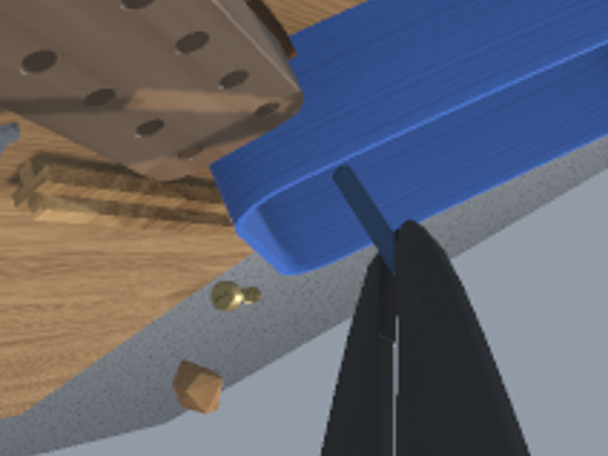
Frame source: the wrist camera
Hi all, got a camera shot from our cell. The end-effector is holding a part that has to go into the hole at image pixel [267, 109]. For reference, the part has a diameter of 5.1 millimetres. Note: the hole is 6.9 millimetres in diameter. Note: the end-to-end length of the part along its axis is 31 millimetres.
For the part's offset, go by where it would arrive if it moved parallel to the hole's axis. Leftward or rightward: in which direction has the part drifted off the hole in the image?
Rightward

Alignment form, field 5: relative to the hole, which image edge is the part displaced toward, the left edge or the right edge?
Right edge

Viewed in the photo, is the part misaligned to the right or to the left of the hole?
Right

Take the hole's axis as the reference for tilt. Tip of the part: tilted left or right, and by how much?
Left by 6°

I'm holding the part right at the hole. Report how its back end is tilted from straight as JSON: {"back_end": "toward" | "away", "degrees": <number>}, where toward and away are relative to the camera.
{"back_end": "toward", "degrees": 16}
